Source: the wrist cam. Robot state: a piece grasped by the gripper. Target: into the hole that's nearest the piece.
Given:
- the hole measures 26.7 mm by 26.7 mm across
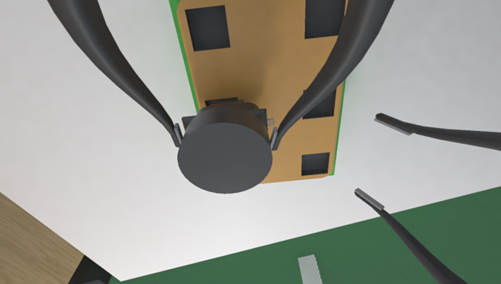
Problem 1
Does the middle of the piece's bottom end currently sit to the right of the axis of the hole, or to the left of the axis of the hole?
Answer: right

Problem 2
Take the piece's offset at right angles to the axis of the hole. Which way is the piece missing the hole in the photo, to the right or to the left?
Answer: It's missing it to the right.

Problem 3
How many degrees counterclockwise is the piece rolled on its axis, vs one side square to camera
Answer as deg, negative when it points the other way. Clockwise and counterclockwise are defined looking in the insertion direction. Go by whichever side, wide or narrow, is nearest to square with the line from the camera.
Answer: 13.1

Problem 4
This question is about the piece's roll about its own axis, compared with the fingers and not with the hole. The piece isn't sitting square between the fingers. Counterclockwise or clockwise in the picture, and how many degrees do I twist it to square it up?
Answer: Clockwise, 9.4°

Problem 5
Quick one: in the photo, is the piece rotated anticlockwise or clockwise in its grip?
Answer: It's rotated anticlockwise in its grip.

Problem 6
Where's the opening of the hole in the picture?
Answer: (223, 113)

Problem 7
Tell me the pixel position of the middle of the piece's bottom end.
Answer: (229, 115)

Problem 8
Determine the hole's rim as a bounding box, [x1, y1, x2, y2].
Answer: [204, 97, 241, 128]

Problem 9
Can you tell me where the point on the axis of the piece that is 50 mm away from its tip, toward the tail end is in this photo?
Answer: (226, 150)

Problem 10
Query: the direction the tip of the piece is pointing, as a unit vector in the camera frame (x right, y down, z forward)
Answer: [-0.03, -0.55, 0.83]

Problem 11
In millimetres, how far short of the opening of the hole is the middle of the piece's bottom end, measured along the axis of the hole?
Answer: 2.9 mm

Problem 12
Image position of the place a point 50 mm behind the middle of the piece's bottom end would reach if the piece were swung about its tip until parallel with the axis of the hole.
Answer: (226, 150)

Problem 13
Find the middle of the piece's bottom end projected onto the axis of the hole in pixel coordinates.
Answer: (223, 115)

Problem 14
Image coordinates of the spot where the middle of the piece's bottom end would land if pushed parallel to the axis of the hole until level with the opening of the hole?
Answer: (229, 113)
